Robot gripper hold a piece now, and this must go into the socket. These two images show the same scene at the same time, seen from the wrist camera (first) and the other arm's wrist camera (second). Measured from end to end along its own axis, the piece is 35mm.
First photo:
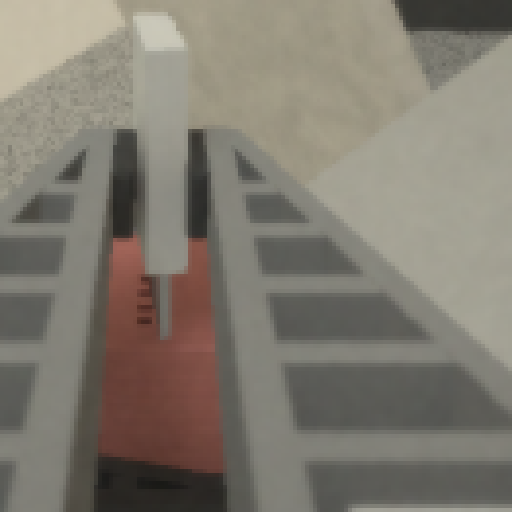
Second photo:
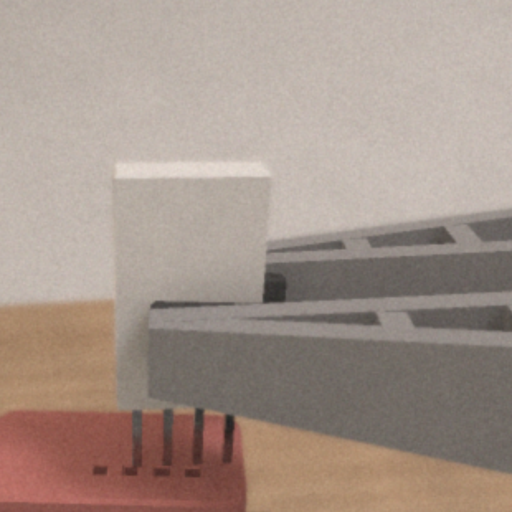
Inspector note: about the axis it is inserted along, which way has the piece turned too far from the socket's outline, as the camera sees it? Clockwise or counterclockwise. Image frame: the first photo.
counterclockwise
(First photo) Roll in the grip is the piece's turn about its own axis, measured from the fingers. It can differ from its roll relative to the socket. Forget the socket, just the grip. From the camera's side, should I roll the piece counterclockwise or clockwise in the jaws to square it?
clockwise
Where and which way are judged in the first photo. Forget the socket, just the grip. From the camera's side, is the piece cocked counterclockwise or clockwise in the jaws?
counterclockwise
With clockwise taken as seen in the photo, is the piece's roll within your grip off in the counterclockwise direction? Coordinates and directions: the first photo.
Yes
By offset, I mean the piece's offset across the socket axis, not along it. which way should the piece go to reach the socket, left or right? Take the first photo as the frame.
left
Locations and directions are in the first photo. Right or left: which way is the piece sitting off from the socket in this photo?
right
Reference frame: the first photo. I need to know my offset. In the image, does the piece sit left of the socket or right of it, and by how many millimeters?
Right of it, 1.5 mm
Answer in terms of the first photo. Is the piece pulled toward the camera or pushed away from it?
pulled
